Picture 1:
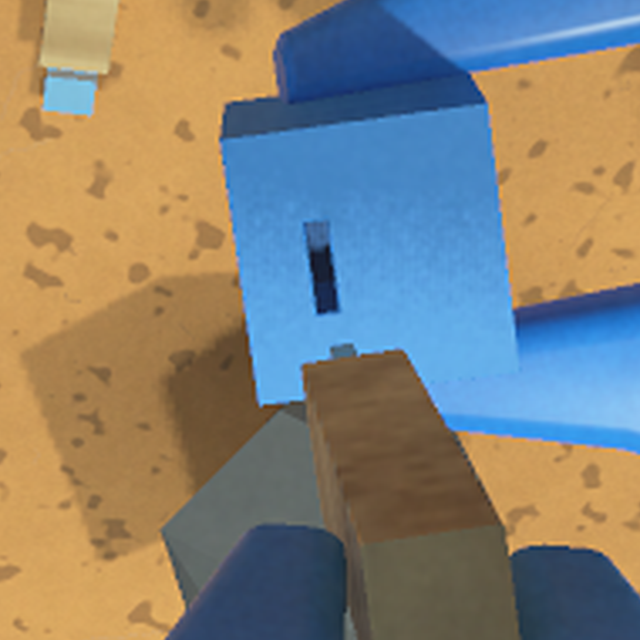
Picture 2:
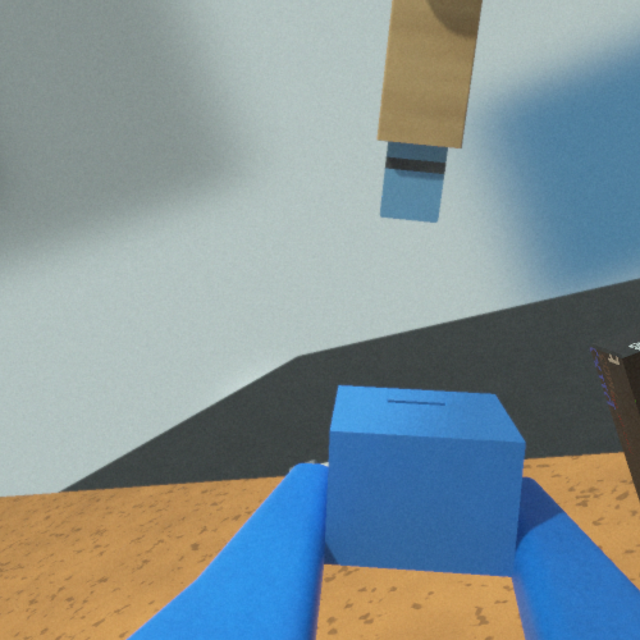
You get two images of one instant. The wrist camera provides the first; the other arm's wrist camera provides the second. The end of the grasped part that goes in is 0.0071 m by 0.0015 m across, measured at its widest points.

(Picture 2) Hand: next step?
Tilt the grasped part's back end 4° left and 4° farther from the camera, pivoting on its tip. Move the grasped part 2.5 mm right and 1.0 mm farther from the camera. Then slide it straight in.
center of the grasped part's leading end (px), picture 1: (347, 395)
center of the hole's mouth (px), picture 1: (321, 267)
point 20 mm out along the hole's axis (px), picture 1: (328, 345)
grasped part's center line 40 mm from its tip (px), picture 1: (441, 626)
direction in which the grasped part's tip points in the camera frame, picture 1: [-0.02, -0.14, 0.99]
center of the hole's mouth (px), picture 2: (417, 401)
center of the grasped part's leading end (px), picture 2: (408, 219)
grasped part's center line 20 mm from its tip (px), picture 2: (430, 43)
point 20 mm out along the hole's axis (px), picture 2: (427, 245)
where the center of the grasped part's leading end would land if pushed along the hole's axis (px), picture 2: (397, 402)
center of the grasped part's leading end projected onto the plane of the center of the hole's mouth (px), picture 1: (336, 298)
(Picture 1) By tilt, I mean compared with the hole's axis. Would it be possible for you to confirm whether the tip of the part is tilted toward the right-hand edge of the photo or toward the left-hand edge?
It is tilted toward the left-hand edge.
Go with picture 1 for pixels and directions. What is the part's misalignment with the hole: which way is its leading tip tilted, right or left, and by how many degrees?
Left, 4 degrees
